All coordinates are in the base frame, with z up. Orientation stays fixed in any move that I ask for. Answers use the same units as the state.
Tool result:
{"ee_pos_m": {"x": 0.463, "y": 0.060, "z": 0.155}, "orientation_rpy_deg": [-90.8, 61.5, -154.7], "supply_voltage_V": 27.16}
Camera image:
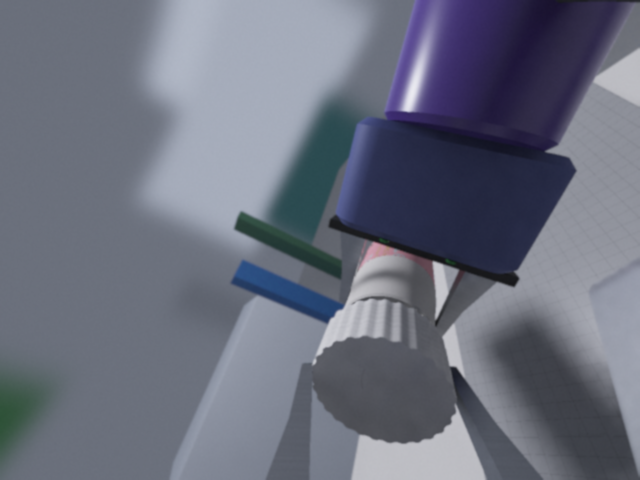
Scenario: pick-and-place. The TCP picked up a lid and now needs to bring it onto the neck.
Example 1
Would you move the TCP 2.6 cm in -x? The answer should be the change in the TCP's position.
{"x": -0.026, "y": 0.000, "z": 0.000}
